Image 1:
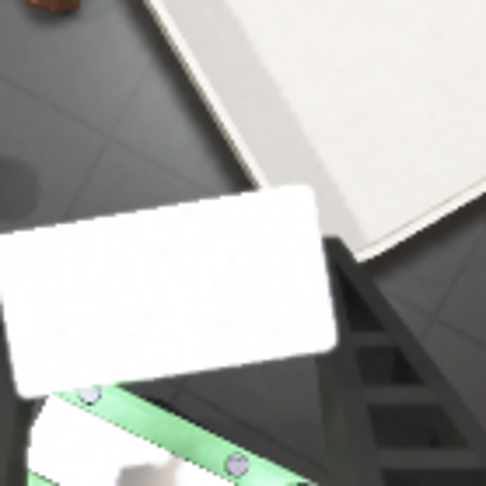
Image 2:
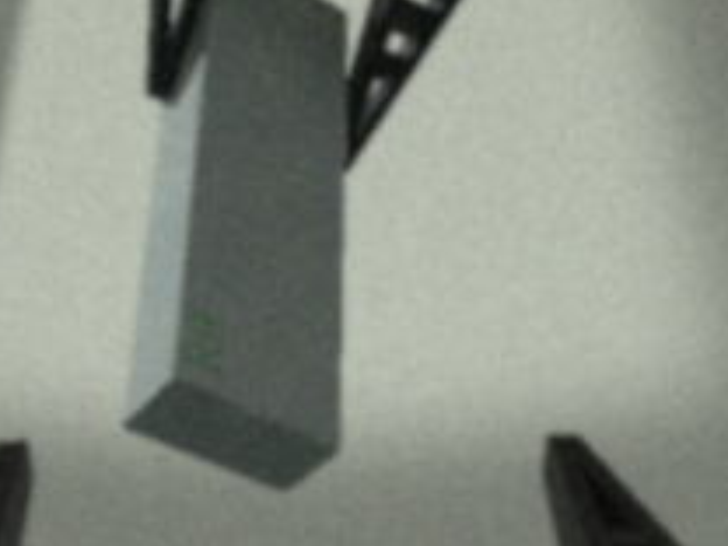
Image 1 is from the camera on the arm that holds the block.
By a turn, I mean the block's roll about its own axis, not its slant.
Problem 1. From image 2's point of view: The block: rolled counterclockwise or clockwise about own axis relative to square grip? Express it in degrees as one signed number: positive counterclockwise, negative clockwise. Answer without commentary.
-8.9
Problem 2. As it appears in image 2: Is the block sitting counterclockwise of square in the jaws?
no
